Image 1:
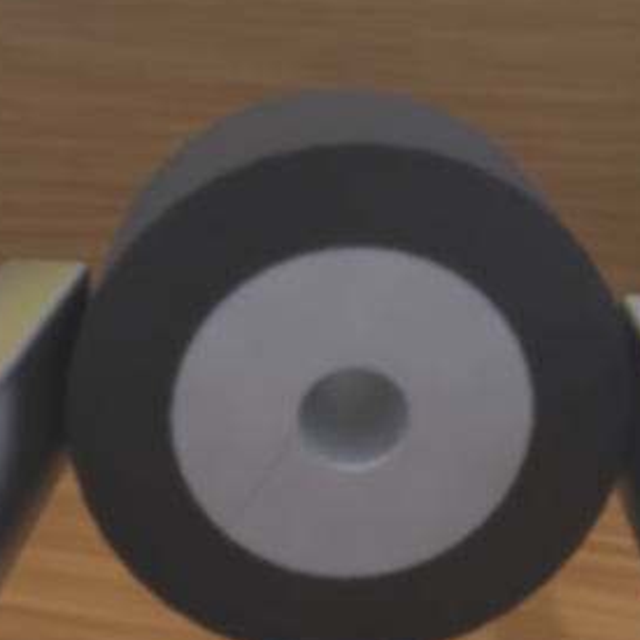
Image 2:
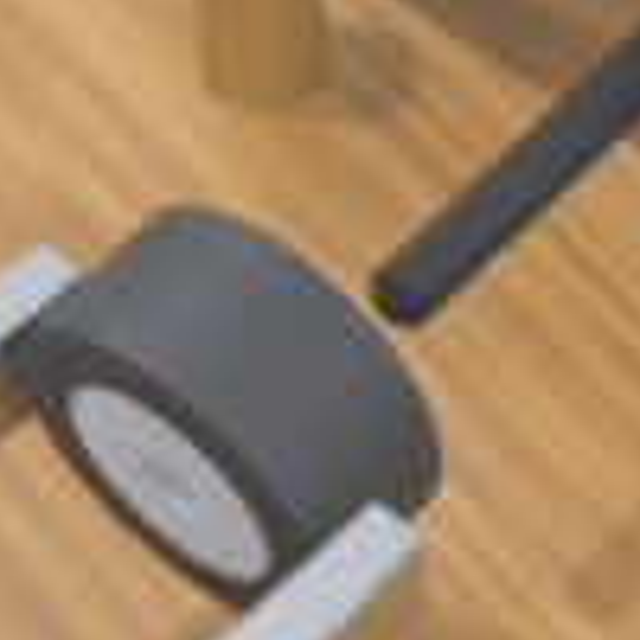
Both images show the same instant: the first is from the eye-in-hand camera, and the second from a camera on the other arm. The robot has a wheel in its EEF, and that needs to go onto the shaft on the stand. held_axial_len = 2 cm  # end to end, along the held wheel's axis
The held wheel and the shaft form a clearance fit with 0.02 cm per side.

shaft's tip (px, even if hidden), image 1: (381, 268)
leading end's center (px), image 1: (338, 317)
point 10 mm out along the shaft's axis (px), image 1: (385, 305)
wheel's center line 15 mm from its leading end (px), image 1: (349, 392)
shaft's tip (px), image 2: (386, 309)
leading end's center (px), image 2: (293, 358)
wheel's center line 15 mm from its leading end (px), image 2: (198, 455)
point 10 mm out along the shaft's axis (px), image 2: (321, 370)
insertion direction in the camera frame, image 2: [0.65, -0.68, 0.33]
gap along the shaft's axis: 10.1 mm
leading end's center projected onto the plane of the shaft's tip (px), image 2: (358, 298)
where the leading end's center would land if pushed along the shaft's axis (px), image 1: (337, 279)
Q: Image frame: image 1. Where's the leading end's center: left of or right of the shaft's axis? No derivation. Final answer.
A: left
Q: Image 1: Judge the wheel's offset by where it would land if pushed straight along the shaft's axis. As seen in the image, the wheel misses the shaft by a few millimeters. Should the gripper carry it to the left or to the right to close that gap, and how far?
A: To the right, 4.2 mm
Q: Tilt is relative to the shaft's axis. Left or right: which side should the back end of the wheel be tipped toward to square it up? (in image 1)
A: Left
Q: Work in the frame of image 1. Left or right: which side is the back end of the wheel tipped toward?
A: Right
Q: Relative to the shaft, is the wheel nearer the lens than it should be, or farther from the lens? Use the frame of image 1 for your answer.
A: Farther
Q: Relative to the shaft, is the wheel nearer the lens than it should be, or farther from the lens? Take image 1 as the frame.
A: Farther
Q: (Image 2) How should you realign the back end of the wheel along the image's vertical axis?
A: Tilt it up
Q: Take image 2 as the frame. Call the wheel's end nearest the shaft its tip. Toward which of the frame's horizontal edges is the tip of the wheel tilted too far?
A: Toward the top edge
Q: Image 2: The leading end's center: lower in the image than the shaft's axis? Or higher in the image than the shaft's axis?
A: higher
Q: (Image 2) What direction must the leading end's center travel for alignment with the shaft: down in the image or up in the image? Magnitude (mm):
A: down, 2.8 mm
